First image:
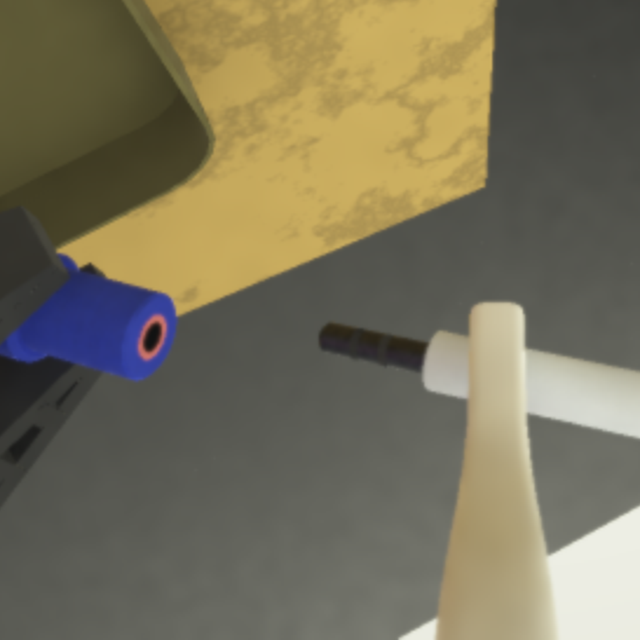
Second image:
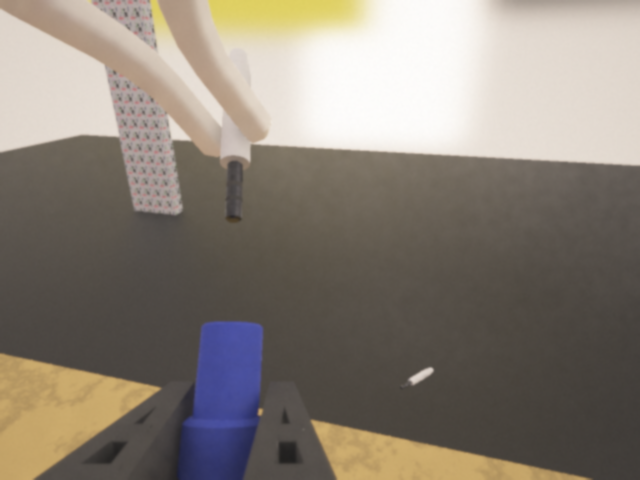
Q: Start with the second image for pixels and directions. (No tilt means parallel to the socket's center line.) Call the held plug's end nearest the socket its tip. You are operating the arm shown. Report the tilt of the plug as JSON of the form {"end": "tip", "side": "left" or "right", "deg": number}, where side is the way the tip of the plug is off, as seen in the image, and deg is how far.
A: {"end": "tip", "side": "right", "deg": 3}

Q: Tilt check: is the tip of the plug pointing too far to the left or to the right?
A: right

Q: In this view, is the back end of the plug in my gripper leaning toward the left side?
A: Yes

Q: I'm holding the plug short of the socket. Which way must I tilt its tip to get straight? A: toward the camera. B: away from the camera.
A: B

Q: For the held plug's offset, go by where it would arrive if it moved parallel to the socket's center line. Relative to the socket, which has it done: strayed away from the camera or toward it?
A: away

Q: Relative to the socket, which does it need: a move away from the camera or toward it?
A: toward

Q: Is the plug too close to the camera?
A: No.

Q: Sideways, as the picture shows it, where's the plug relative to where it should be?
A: Too far left
